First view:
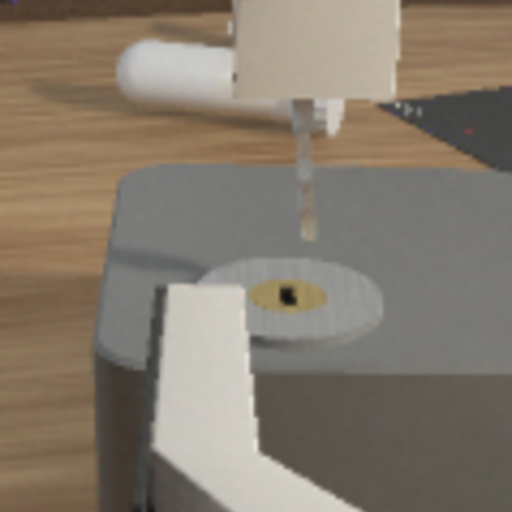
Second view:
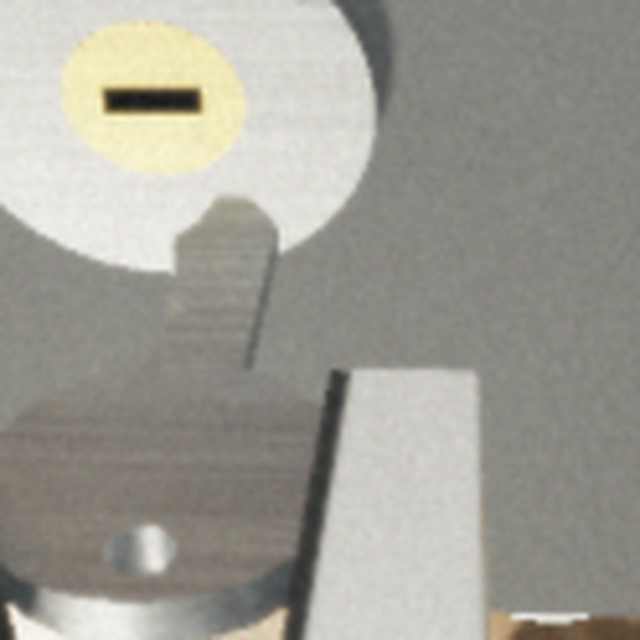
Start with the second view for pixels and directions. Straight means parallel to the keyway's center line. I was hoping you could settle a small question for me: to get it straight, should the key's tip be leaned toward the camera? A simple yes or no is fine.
Yes
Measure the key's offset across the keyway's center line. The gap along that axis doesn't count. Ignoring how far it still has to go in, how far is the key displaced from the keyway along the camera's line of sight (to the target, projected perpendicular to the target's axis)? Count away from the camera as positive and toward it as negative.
+1.2 mm
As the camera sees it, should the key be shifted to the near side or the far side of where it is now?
the near side
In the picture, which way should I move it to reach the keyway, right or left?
left
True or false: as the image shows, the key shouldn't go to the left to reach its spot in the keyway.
False
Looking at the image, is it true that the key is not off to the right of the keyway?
No
